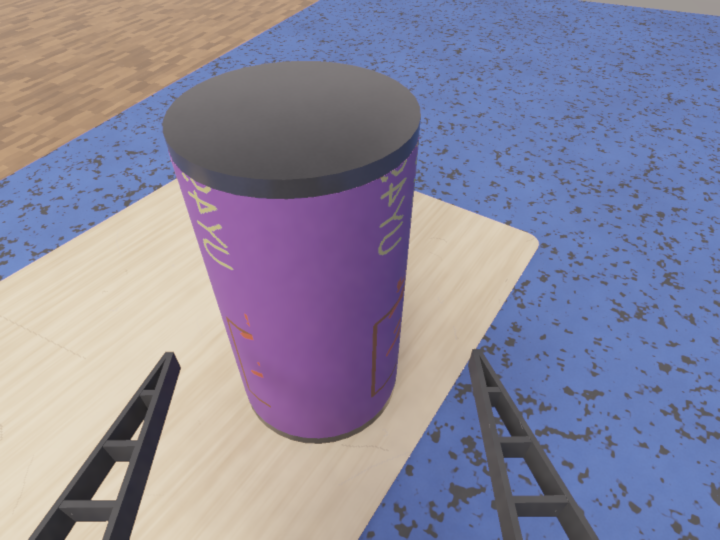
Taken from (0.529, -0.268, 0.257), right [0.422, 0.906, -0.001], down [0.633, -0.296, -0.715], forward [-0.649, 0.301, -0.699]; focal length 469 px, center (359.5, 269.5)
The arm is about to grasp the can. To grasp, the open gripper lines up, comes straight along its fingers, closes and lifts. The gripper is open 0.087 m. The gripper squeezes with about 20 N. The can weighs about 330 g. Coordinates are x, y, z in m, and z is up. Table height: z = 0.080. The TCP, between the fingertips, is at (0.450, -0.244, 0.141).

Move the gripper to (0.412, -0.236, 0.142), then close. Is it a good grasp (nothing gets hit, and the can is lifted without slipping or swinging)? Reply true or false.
true

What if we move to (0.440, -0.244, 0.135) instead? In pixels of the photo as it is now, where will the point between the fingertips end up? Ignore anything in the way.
(313, 344)

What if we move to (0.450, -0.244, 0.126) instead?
(326, 385)
